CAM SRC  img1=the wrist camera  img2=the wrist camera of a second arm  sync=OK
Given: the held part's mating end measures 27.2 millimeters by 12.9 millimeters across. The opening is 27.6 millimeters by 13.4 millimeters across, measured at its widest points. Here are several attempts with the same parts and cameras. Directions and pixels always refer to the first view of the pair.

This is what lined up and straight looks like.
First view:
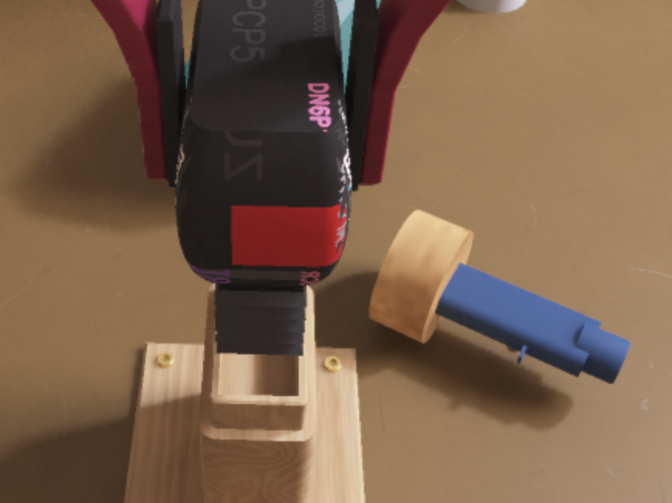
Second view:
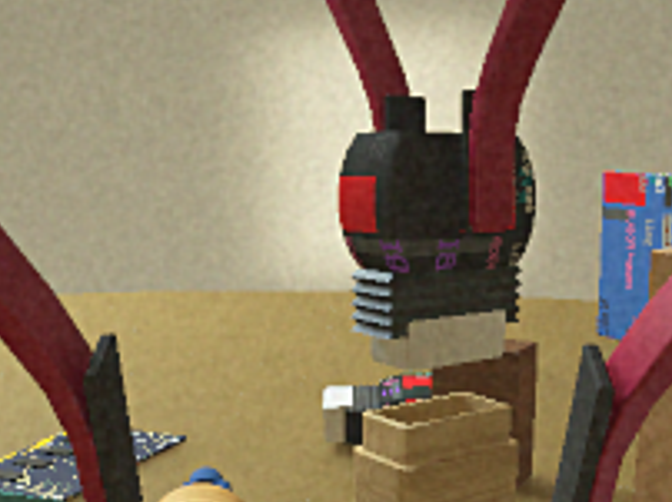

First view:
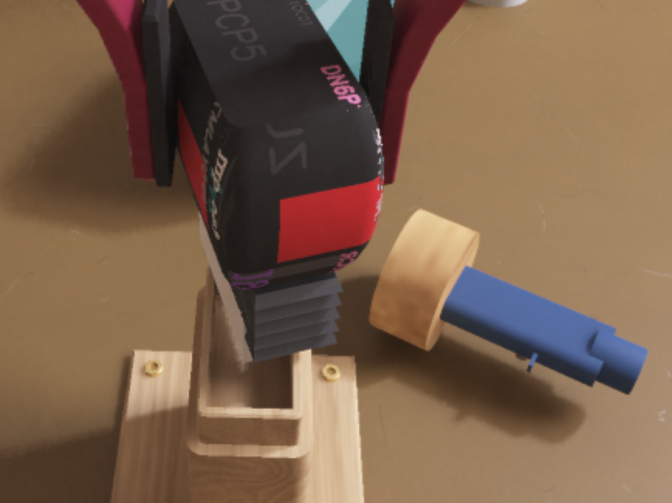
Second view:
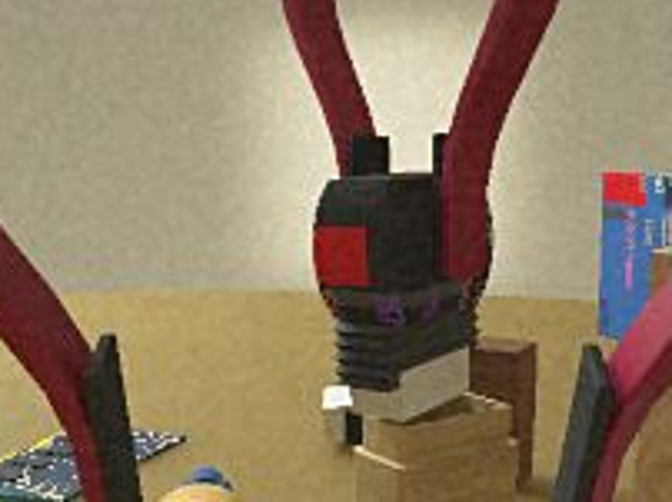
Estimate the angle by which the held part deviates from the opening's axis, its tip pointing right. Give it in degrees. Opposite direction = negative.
0

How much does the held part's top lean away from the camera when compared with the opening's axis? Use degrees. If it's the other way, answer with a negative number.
2

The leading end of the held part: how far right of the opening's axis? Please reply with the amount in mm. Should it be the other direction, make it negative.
1.0

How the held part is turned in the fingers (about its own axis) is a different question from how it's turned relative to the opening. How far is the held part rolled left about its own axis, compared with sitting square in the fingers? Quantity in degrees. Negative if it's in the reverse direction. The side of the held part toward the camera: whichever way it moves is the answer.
-18
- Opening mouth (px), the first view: (251, 334)
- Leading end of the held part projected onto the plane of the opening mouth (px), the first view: (258, 301)
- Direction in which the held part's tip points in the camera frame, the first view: [0.00, 0.73, 0.69]
